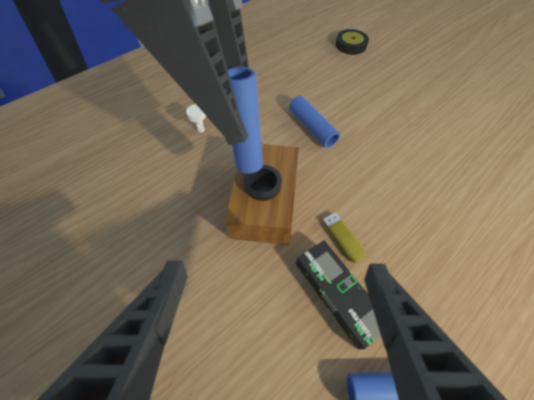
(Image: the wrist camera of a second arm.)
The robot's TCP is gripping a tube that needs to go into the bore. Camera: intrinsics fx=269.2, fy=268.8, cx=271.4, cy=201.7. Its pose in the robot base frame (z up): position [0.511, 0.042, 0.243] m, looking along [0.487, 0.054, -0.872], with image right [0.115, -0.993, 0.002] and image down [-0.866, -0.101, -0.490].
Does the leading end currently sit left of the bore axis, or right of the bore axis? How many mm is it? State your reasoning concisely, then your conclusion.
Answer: Leading end at [249, 164], bore at [262, 180]
Gap along the axis ≈ 19.0 mm
Pushed straight in, it lands at [250, 178]
Its miss has a component of 11.6 px left
Scale that way ≈ 1.2 px/mm
Offset = 11.6 / 1.2 = 9.7 mm
Answer: left, 9.7 mm
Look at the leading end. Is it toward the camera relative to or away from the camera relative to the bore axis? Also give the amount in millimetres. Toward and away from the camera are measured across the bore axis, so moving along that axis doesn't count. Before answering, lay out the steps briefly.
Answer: Leading end at [249, 164], bore at [262, 180]
Gap along the axis ≈ 19.0 mm
Pushed straight in, it lands at [250, 178]
Its miss has a component of 2.9 px away from the camera
Scale that way ≈ 0.99 px/mm
Offset = 2.9 / 0.99 = 2.9 mm
Answer: away, 2.9 mm
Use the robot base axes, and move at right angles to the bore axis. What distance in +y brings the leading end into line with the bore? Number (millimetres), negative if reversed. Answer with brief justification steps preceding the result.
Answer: Move right ≈ 9.7 mm, along [0.21, -0.98, 0.00]
Move away from the camera ≈ -2.9 mm, along [0.98, 0.21, 0.00]
y: 9.7 × -0.98 + -2.9 × 0.21 = -10.1 mm
Answer: -10.1
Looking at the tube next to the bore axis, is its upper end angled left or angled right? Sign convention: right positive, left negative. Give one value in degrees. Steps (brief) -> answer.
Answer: Leading end at [249, 164]
50 mm back along its center line: [241, 103]
If it were straight, that would be at [243, 114]
The difference has a component of 1.3 px left
At about 1.6 px/mm, that's 1.3 / 1.6 = 0.8 mm
Its upper end leans asin(0.8 / 50) = 1° that way, so its leading end points right
Answer: -1
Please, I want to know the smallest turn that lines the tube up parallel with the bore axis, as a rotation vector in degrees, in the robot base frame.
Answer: [4, -12, 0]
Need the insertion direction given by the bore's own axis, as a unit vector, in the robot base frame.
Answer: [0.00, 0.00, -1.00]
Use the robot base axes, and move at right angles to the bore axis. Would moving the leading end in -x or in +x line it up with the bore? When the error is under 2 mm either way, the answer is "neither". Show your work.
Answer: Move right ≈ 9.7 mm, along [0.21, -0.98, 0.00]
Move away from the camera ≈ -2.9 mm, along [0.98, 0.21, 0.00]
x: 9.7 × 0.21 + -2.9 × 0.98 = -0.8 mm
Answer: neither
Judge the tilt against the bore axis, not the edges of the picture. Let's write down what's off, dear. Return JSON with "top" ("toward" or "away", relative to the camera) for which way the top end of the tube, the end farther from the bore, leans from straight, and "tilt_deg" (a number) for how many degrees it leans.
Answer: {"top": "away", "tilt_deg": 13}
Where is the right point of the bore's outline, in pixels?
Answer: [277, 178]
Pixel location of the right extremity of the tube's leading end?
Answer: [262, 163]
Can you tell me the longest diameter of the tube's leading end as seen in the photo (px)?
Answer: 27 px
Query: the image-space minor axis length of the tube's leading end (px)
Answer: 17 px
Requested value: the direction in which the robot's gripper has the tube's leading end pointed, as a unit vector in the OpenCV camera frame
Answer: [0.04, 0.67, 0.74]
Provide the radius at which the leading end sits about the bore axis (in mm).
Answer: 10.1 mm
